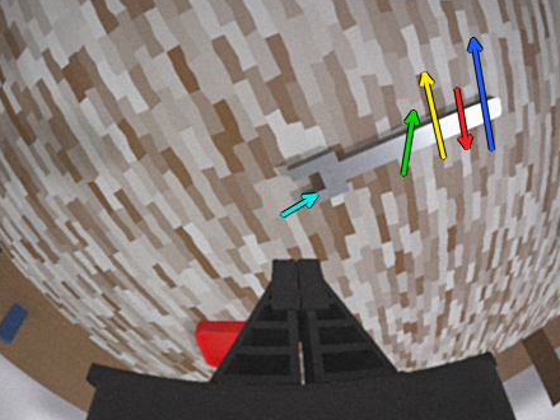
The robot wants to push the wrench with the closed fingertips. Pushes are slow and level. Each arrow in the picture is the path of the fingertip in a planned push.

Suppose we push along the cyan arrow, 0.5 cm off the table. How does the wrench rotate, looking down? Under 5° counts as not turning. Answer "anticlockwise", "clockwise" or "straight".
straight
